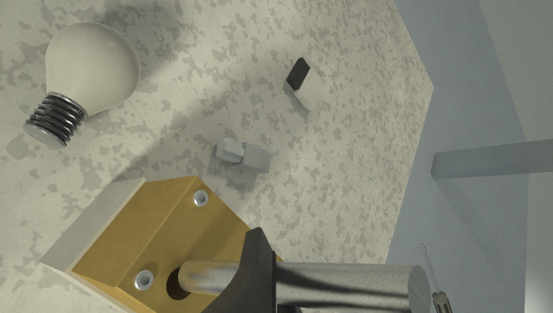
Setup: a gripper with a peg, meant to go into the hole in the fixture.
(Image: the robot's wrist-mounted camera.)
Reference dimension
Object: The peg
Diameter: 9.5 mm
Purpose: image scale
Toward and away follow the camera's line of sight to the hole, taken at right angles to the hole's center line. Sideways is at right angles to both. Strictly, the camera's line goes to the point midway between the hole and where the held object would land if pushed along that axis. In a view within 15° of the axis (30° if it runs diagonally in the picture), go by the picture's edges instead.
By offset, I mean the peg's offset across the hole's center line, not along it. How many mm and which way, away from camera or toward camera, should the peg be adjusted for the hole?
1.0 mm toward the camera.
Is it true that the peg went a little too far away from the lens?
Yes
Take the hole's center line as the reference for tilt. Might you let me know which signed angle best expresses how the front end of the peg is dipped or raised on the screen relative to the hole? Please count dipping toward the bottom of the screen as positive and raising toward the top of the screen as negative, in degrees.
+4°
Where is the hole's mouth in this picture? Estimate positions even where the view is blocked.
(181, 283)
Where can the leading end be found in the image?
(191, 275)
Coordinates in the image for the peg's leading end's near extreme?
(178, 271)
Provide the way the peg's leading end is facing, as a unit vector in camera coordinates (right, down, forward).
[-0.72, 0.18, 0.67]
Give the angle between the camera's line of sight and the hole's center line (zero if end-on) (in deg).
32 degrees
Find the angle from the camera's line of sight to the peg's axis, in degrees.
33 degrees
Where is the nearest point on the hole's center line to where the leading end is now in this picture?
(186, 284)
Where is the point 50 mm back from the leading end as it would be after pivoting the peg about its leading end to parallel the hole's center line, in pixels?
(321, 305)
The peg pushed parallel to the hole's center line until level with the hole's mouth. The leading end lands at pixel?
(186, 274)
